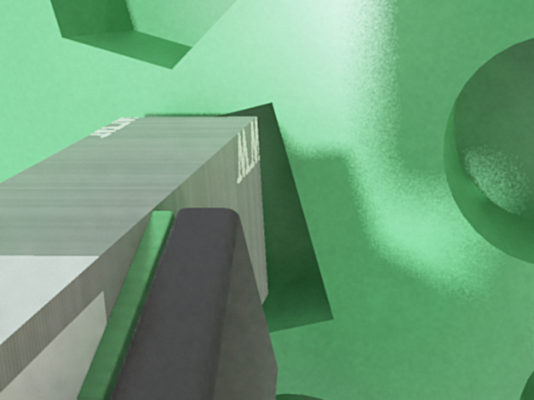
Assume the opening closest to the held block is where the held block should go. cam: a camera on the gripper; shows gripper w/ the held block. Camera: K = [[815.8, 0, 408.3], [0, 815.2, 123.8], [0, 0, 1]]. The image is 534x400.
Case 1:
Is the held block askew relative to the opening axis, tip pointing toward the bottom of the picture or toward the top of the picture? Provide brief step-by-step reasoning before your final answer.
Tip at (196, 207)
30 mm back along its center line: (85, 321)
If it were straight, that would be at (65, 298)
The difference has a component of 22.7 px toward the bottom of the picture
At about 11.17 px/mm, that's 22.7 / 11.17 = 2.0 mm
Its tail end leans asin(2.0 / 30) = 4° that way, so its tip points toward the top of the picture
Final answer: Up
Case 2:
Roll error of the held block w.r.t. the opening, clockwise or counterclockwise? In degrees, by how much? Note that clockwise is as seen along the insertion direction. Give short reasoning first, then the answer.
Across its tip, its midline runs from (189, 116) to (203, 292)
Matched to the opening, that would run from (167, 119) to (224, 290)
So it's rolled about 14° clockwise
Final answer: 14° clockwise
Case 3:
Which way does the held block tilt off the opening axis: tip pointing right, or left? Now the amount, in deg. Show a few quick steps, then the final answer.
Tip at (196, 207)
30 mm back along its center line: (85, 321)
If it were straight, that would be at (65, 298)
The difference has a component of 17.3 px right
At about 11.12 px/mm, that's 17.3 / 11.12 = 1.6 mm
Its tail end leans asin(1.6 / 30) = 3° that way, so its tip points left
Final answer: 3° left
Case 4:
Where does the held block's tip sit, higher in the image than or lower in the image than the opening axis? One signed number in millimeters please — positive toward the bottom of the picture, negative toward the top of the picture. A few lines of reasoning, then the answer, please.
Tip at (196, 207), opening at (220, 231)
Gap along the axis ≈ 4.4 mm
Pushed straight in, it lands at (209, 198)
Its miss has a component of 33.4 px toward the top of the picture
Scale that way ≈ 7.65 px/mm
Offset = 33.4 / 7.65 = 4.4 mm
Final answer: -4.4
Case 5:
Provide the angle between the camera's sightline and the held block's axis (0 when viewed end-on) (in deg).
26
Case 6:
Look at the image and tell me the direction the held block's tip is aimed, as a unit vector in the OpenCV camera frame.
[0.06, -0.23, 0.97]
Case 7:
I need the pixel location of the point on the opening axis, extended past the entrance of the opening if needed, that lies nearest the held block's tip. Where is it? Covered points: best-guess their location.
(207, 242)
